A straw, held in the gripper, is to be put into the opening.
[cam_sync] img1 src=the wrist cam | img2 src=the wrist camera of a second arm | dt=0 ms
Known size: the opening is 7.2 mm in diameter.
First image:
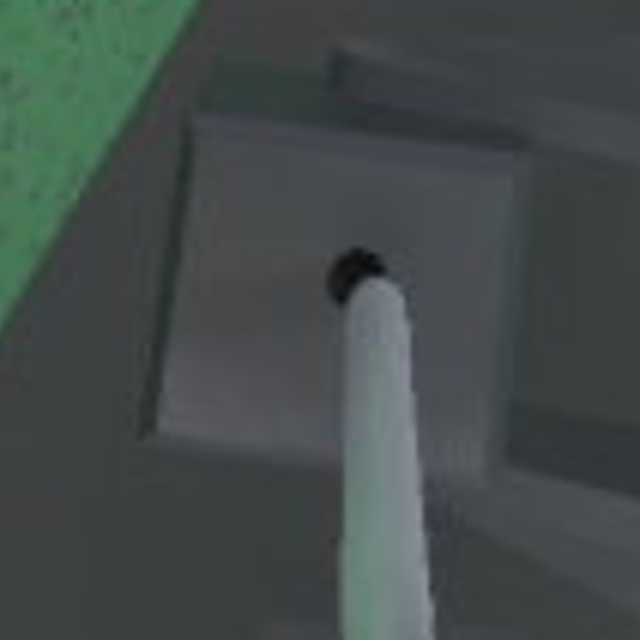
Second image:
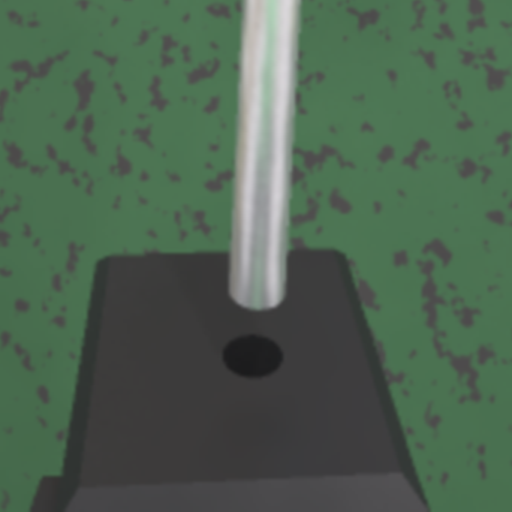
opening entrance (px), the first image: (357, 281)
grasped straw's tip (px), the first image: (376, 310)
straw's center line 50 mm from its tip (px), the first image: (381, 486)
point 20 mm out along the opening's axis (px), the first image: (351, 341)
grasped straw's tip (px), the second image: (256, 290)
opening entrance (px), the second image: (252, 355)
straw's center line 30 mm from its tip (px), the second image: (269, 36)
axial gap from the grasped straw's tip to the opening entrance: 9.6 mm
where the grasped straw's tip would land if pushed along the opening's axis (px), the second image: (256, 370)
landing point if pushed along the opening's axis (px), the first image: (378, 282)
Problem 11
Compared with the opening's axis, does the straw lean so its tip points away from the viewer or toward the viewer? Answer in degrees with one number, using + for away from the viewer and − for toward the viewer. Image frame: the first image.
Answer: +2
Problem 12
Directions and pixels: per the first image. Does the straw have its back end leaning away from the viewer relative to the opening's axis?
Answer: no
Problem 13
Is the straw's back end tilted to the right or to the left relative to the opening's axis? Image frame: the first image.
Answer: right
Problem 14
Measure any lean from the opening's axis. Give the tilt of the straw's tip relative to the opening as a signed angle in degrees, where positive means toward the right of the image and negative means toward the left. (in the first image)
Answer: -2°
